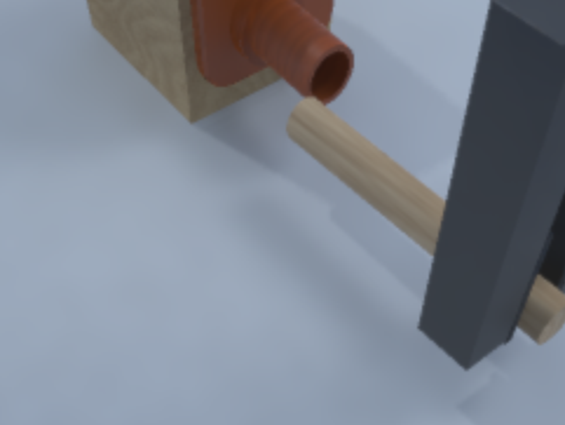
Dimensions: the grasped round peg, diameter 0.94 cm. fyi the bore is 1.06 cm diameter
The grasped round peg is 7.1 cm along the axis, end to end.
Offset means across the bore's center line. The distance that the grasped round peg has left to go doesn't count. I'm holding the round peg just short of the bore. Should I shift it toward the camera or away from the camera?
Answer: I should shift it away from the camera.
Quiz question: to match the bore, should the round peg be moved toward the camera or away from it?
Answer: Away from it
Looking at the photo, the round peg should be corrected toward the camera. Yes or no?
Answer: No
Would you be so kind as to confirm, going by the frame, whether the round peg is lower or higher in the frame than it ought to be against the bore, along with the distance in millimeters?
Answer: Lower, 10 mm
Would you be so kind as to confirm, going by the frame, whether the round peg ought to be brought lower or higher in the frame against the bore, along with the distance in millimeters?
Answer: Higher, 10 mm
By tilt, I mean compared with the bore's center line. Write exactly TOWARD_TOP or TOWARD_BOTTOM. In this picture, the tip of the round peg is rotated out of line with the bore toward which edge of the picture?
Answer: TOWARD_BOTTOM
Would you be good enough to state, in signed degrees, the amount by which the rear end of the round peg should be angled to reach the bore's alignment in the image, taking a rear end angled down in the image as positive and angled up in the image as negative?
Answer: +3°
